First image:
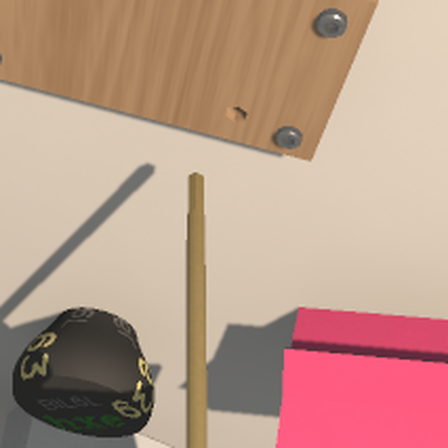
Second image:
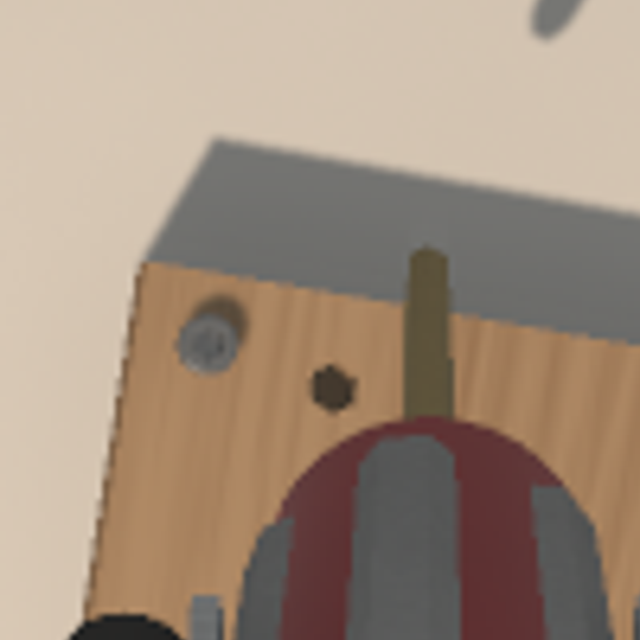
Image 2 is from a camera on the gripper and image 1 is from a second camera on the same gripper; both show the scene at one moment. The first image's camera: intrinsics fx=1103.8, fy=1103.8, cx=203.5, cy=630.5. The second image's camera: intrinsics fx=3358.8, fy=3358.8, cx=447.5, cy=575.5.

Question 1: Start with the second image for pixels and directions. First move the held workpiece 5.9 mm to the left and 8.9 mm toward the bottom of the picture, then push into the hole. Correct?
No. Swing the held workpiece's back end 9.6° to the right and 15.7° toward the top of the picture, pivoting on its tip. Twist it 10.8° clockwise, as seen from its back end. Then make that move, and guide it straight in.

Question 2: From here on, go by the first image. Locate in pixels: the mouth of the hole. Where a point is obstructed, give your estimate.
(236, 114)

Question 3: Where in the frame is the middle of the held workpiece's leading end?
(195, 178)

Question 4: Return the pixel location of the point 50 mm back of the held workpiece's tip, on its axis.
(196, 390)

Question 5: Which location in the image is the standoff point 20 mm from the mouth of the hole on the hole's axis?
(217, 213)

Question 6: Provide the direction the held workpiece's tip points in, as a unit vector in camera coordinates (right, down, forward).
[-0.01, -0.87, 0.49]

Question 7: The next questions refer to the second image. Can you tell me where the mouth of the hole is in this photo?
(333, 388)

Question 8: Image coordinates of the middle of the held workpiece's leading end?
(427, 266)

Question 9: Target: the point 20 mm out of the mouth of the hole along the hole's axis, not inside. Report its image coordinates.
(375, 381)

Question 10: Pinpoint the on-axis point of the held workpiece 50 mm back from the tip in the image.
(428, 444)

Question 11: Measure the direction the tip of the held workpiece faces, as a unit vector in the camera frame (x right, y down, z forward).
[-0.01, -0.30, 0.95]

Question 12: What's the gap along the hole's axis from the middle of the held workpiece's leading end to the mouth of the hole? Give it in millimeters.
7.6 mm

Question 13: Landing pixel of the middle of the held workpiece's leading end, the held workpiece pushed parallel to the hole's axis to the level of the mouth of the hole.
(410, 271)

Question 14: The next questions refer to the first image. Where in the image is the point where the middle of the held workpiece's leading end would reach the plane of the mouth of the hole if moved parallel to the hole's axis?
(202, 142)
